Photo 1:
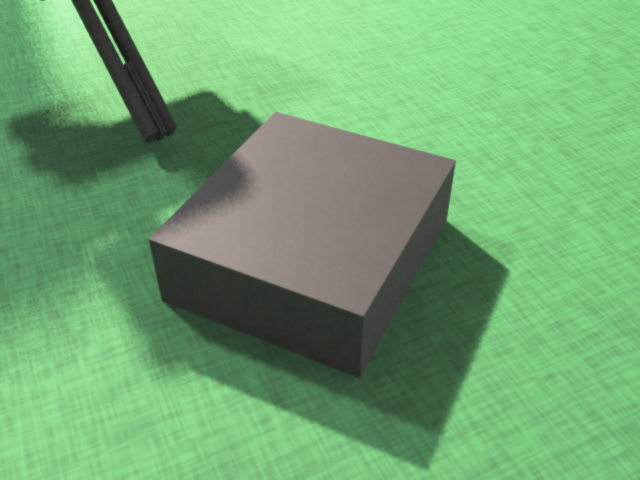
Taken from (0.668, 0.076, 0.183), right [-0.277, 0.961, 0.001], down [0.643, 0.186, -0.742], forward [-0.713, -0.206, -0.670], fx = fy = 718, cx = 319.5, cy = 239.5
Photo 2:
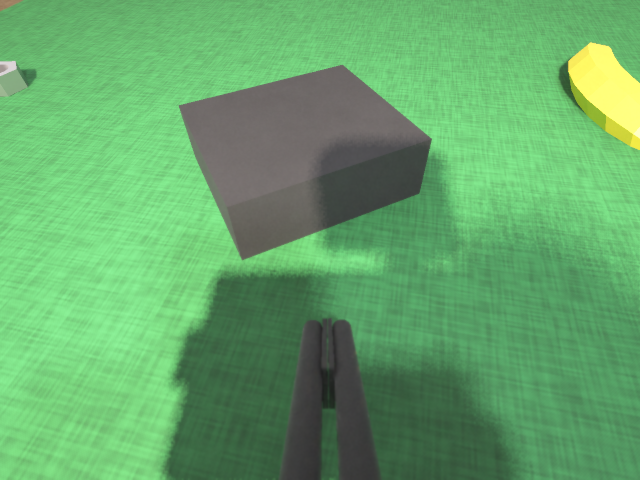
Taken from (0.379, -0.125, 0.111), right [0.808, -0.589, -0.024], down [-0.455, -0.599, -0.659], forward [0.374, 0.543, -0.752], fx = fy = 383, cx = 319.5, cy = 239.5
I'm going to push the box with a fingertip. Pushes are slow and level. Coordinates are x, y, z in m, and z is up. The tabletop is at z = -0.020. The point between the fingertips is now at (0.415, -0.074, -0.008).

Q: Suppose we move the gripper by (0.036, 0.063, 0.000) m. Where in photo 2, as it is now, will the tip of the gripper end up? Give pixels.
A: (307, 192)

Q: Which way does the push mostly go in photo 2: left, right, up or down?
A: up

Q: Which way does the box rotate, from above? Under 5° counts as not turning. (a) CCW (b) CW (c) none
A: c

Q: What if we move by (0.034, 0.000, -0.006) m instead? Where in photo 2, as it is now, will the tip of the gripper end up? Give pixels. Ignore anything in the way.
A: (397, 293)

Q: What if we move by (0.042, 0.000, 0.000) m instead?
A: (414, 273)

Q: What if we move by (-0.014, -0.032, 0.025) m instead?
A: (360, 417)

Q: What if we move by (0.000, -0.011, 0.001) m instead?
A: (347, 356)
